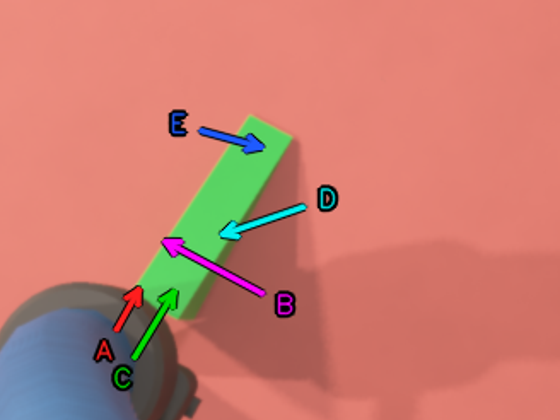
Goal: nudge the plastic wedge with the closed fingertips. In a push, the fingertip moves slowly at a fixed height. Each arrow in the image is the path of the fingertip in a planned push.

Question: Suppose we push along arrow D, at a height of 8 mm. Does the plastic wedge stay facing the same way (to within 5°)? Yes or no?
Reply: No
